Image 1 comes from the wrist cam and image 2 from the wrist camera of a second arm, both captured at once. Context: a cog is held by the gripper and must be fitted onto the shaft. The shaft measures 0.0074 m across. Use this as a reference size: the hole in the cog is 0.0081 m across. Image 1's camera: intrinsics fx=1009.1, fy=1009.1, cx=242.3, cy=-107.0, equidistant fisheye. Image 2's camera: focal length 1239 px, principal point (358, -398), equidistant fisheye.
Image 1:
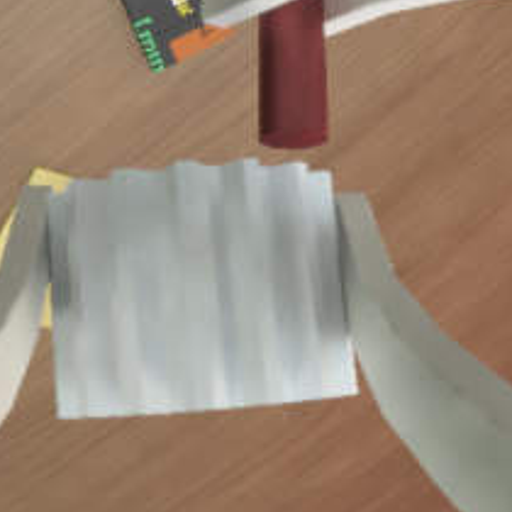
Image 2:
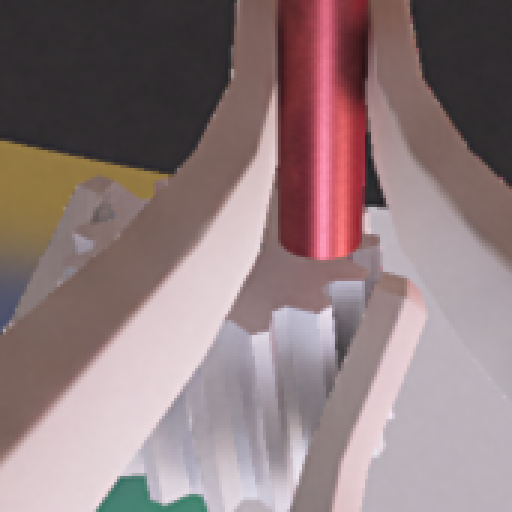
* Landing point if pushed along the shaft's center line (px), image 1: (189, 140)
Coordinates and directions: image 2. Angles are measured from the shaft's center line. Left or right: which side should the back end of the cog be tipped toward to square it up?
Left
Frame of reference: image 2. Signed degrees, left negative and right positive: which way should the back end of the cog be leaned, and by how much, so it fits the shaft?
-5°
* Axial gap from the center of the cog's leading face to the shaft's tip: 0.0059 m
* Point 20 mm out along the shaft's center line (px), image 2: (319, 394)
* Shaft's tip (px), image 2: (320, 235)
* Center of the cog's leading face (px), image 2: (221, 245)
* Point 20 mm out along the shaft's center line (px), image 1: (296, 327)
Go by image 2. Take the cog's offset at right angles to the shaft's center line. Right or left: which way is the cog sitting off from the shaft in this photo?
left
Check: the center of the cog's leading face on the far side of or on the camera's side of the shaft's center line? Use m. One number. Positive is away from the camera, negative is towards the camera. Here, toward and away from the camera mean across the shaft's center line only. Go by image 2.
0.0064
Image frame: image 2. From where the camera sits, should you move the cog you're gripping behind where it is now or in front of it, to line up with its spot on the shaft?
In front
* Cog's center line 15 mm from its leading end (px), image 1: (201, 336)
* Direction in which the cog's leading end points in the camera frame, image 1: [-0.10, -0.87, 0.48]
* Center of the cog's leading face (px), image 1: (188, 194)
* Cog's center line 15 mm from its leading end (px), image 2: (237, 364)
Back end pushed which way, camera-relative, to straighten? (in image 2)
Away from the camera.
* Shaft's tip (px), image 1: (293, 140)
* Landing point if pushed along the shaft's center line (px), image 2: (219, 195)
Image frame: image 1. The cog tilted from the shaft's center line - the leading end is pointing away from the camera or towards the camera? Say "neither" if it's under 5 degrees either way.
neither
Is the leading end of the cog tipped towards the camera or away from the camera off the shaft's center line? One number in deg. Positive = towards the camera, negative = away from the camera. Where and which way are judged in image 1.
0
